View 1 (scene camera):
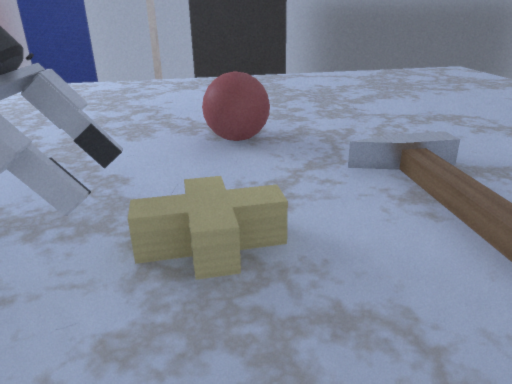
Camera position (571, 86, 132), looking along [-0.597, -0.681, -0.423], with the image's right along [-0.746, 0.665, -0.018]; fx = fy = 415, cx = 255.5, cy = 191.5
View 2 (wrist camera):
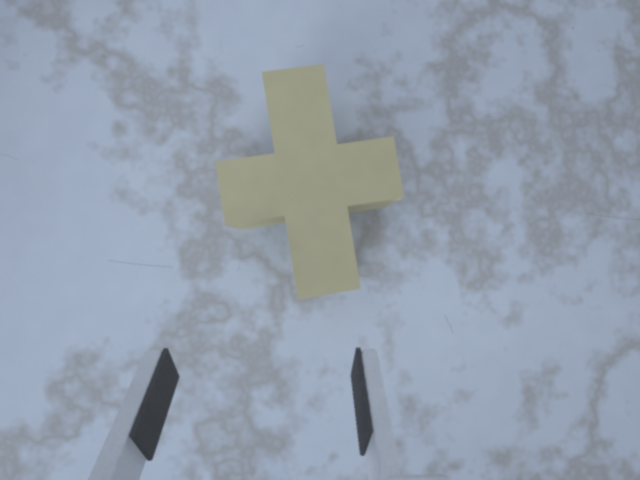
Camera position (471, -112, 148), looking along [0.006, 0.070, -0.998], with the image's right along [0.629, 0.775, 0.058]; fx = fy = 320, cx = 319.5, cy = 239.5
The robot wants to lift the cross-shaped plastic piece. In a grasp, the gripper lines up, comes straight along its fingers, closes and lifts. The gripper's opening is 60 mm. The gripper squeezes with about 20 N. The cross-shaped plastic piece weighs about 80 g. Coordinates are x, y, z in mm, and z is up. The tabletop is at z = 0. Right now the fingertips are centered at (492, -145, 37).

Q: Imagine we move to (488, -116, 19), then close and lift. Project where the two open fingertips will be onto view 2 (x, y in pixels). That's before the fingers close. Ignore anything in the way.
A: (244, 291) and (392, 292)

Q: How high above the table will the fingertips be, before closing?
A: 19 mm

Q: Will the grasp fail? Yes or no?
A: No

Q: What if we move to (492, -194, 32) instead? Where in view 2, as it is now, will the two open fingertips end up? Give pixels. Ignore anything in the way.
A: (63, 451) and (242, 447)

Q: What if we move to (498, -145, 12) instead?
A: (208, 352) and (352, 351)
